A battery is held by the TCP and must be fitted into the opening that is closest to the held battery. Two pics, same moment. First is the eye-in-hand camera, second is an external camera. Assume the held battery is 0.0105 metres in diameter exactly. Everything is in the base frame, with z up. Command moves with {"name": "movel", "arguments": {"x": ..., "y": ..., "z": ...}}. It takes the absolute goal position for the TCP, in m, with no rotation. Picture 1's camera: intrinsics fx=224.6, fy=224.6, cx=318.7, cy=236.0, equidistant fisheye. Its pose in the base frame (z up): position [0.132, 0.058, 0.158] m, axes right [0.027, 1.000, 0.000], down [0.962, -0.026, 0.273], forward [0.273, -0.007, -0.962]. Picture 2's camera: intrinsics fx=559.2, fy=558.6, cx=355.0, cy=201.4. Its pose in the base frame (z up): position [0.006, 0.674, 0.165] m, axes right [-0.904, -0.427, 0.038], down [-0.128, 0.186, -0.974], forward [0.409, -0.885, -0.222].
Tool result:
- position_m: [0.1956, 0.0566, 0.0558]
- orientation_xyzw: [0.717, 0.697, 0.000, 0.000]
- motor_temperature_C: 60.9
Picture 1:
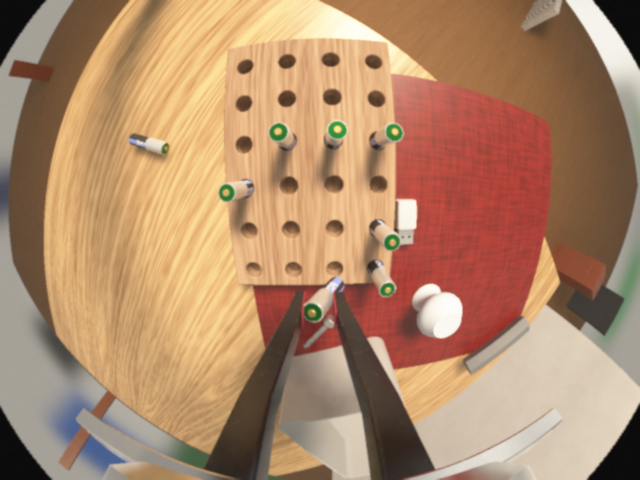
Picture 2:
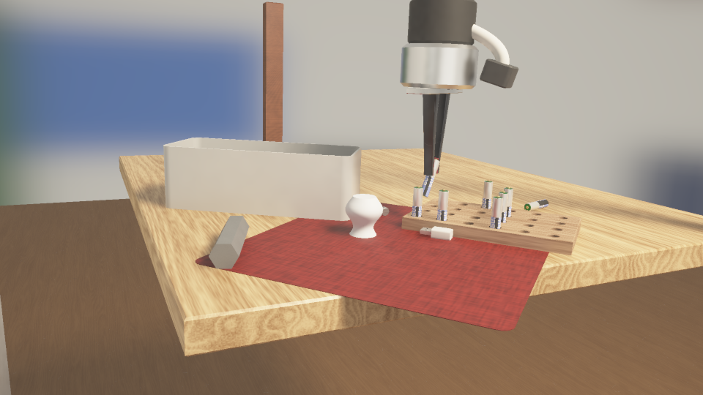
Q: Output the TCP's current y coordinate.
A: 0.0566
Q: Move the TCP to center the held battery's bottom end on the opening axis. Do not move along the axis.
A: {"name": "movel", "arguments": {"x": 0.1926, "y": 0.0566, "z": 0.0558}}
